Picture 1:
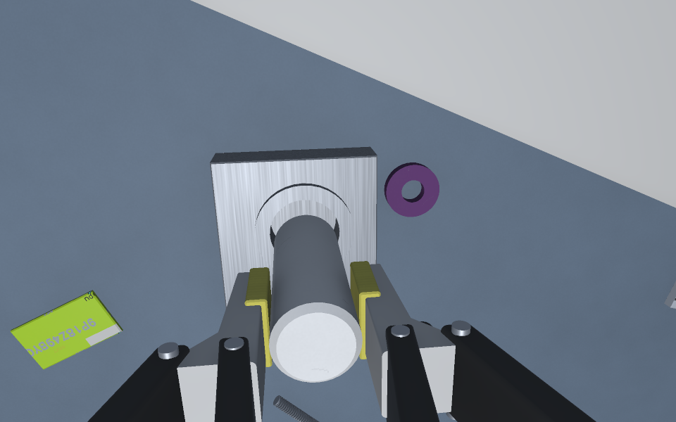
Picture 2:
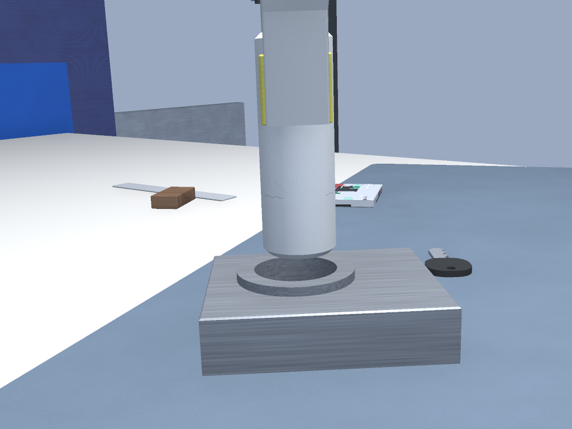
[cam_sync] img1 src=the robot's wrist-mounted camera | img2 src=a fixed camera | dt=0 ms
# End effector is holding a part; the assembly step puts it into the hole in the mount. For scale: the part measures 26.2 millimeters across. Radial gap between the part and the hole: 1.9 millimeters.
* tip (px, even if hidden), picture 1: x=305, y=242
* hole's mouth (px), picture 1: x=304, y=233
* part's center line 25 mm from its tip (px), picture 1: x=308, y=268
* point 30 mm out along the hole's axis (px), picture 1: x=308, y=262
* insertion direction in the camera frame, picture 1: [-0.11, -0.33, 0.94]
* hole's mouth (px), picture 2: x=295, y=267
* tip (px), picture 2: x=299, y=250
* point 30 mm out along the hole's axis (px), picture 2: x=293, y=186
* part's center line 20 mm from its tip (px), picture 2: x=298, y=195
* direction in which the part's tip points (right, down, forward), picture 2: [0.03, 0.97, 0.22]
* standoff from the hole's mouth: 7 mm
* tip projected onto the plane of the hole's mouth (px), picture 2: x=300, y=267
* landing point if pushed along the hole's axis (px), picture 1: x=305, y=236

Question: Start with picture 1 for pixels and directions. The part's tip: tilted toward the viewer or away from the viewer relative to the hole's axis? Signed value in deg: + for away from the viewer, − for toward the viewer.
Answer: 0

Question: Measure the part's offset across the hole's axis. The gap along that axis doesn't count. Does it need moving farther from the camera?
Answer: No.

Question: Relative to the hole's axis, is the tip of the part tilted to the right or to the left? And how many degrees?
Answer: 0 degrees

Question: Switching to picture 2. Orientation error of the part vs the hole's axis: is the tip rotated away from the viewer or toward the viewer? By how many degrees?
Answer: 0 degrees

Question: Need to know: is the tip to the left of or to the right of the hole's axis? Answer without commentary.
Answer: right

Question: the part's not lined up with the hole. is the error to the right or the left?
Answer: to the right
